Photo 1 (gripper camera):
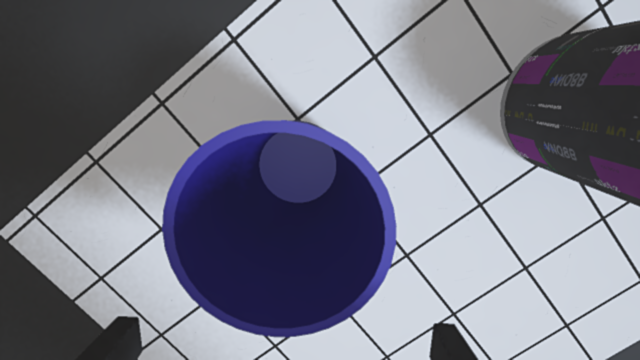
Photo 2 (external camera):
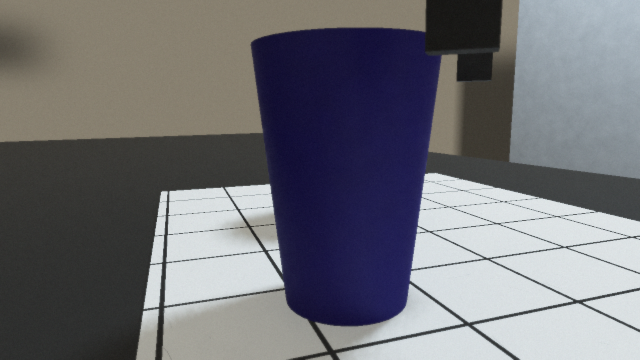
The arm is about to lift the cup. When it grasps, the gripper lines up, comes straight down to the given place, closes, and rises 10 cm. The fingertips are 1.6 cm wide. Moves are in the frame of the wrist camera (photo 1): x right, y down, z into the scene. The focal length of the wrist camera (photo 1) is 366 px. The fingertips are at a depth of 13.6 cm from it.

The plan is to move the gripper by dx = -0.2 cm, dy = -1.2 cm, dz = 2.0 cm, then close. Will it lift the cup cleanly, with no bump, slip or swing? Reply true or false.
false

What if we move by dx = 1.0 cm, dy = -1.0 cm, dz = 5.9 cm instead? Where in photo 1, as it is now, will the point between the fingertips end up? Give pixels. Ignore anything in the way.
(315, 270)

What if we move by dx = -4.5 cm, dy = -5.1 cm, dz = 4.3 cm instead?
(202, 195)
